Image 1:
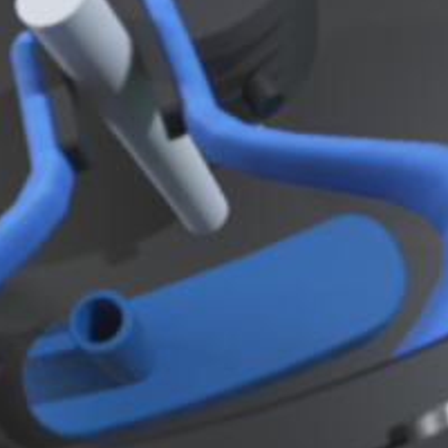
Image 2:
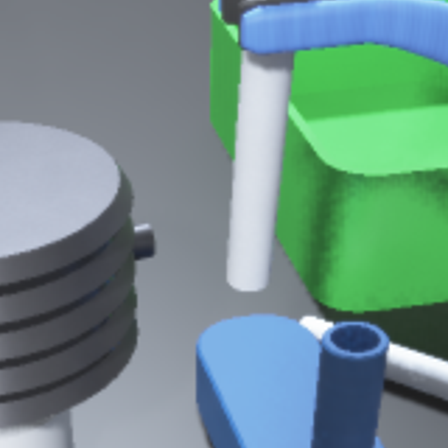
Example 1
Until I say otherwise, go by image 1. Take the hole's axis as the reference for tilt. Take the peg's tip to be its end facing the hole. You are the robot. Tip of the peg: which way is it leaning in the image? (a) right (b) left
a

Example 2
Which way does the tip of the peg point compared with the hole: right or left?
Right

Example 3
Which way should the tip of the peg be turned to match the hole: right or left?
Left

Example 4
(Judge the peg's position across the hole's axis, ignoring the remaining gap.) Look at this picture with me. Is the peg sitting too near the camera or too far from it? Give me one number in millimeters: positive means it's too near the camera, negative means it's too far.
-8.6 mm

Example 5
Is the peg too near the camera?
No

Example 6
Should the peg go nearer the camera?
Yes

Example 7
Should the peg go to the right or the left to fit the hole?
It should go to the left.

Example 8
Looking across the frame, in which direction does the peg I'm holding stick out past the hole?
To the right.

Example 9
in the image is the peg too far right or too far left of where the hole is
too far right
